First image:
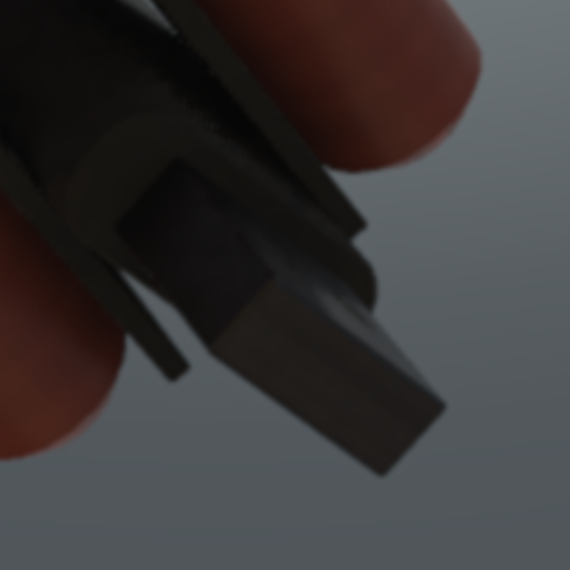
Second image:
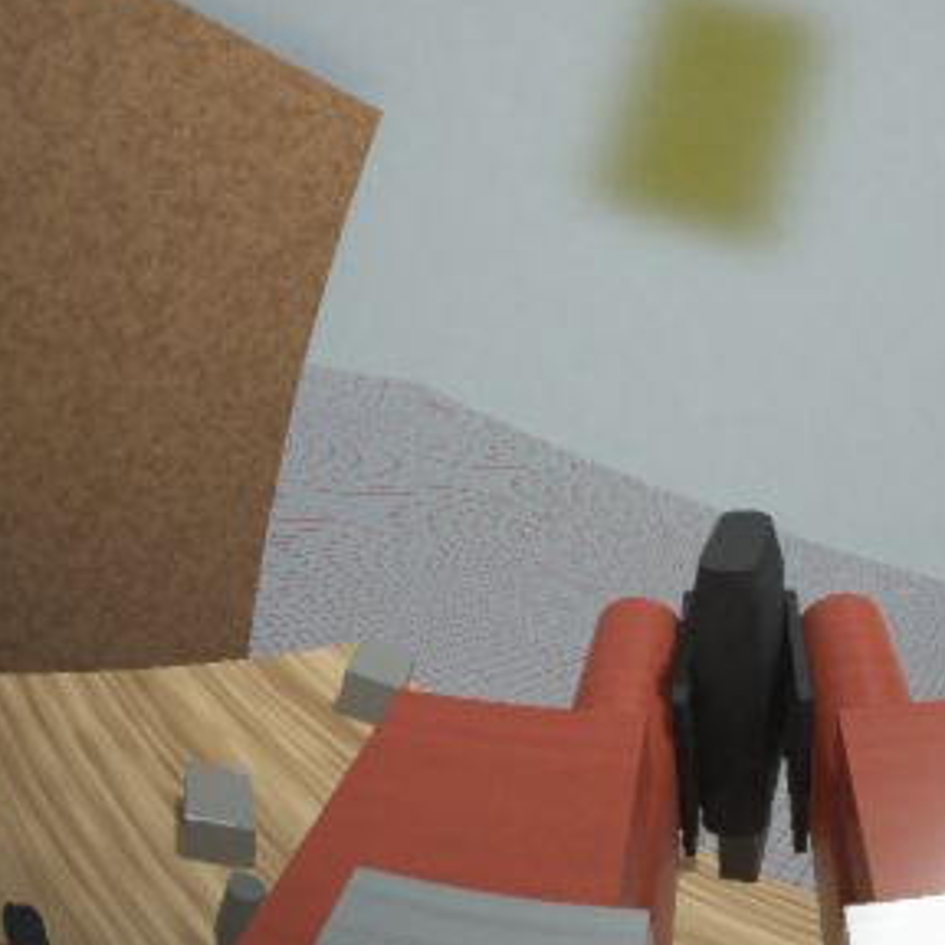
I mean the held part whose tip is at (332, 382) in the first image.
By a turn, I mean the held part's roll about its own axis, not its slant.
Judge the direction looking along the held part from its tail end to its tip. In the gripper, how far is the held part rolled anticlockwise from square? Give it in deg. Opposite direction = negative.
-11.1
